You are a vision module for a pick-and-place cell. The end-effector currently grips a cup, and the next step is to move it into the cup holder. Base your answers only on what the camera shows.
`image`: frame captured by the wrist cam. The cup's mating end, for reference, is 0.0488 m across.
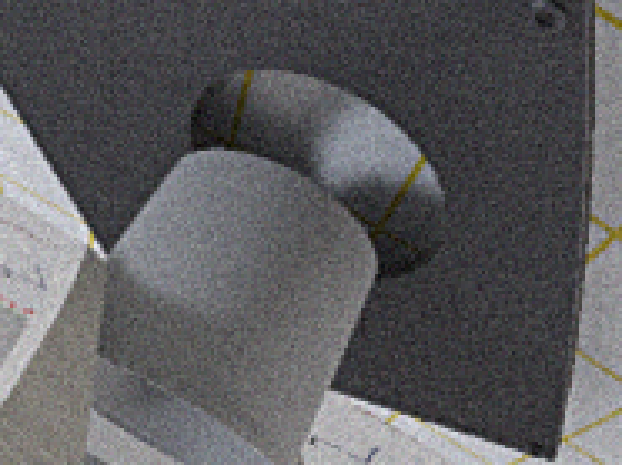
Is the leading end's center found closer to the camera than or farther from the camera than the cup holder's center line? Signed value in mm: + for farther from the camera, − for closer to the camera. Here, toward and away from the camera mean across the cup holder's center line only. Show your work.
Leading end at (270, 228), cup holder at (312, 184)
Gap along the axis ≈ 2.2 mm
Pushed straight in, it lands at (275, 221)
Its miss has a component of 50.8 px farther from the camera
Scale that way ≈ 2.72 px/mm
Offset = 50.8 / 2.72 = 18.7 mm
Answer: 18.7
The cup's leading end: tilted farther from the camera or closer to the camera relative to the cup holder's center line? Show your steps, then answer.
If it were straight, the cup would be seen about 58° from end-on
It's seen about 62° from end-on
Its tail end leans 62 - 58 = 4° farther from the camera, so its leading end points closer to the camera
Answer: Closer
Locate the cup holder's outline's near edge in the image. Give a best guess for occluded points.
(365, 102)
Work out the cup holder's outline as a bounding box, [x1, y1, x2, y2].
[189, 69, 447, 278]
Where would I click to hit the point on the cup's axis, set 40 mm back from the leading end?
(180, 386)
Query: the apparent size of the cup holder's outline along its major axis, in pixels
284 px
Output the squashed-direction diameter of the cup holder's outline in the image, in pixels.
169 px
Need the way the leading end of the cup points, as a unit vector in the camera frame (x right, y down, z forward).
[0.48, -0.81, 0.35]
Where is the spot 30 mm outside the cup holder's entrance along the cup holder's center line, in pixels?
(238, 301)
